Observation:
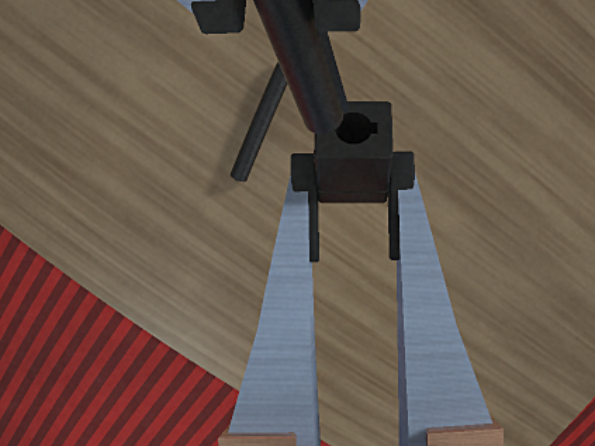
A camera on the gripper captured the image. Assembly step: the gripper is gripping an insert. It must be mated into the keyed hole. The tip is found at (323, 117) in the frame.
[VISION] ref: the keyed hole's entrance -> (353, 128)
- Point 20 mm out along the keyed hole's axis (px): (355, 73)
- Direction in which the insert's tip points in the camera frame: [0.08, 0.36, 0.93]
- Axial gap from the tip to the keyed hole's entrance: 22.2 mm
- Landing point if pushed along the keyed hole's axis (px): (327, 174)
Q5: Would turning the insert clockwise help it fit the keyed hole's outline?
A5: Yes.
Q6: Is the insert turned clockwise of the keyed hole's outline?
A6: No.
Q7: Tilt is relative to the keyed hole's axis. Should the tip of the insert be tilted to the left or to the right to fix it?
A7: The tip should be tilted to the left.
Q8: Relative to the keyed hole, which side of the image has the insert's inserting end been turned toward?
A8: Right
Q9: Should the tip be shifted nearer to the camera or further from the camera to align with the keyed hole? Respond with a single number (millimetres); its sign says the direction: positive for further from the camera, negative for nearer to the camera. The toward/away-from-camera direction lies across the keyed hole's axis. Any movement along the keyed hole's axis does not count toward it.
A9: 11.2
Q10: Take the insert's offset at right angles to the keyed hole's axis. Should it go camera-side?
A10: No.
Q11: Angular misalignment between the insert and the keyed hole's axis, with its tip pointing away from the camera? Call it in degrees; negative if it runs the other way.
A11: 0
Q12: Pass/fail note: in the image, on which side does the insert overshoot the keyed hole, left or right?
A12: Left
